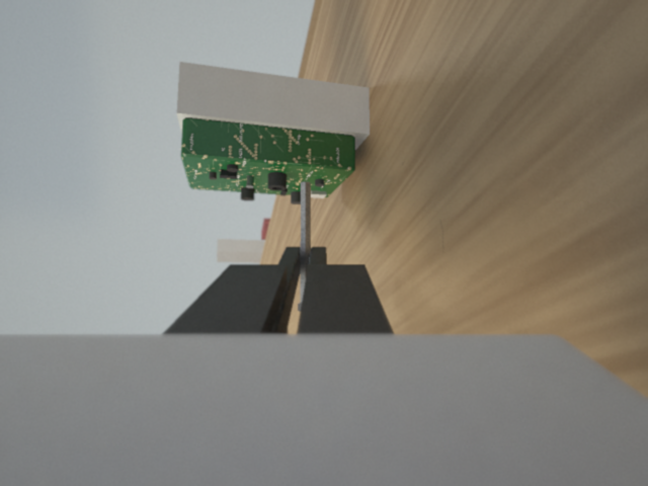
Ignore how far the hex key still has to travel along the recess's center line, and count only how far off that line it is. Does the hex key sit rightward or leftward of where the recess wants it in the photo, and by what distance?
Rightward, 13 mm

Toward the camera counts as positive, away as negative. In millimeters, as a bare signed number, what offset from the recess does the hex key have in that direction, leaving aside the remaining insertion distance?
18

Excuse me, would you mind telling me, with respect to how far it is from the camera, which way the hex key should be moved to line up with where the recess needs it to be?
Farther from the camera
